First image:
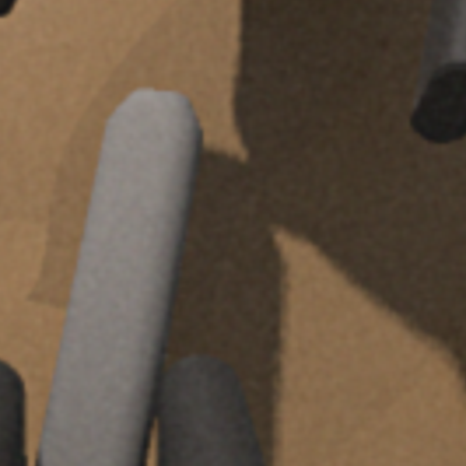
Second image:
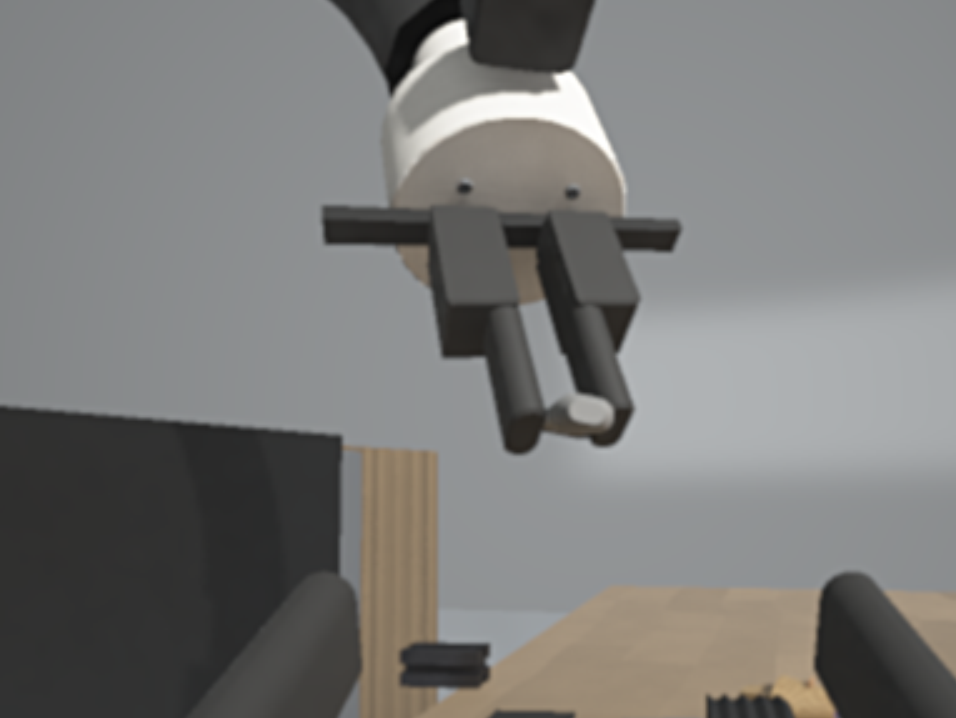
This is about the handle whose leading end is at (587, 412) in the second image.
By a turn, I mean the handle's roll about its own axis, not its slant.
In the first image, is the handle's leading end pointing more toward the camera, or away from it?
Away
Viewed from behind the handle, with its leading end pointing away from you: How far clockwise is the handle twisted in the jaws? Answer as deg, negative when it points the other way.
-16
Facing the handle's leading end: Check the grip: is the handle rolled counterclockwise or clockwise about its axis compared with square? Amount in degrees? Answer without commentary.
Clockwise, 16°
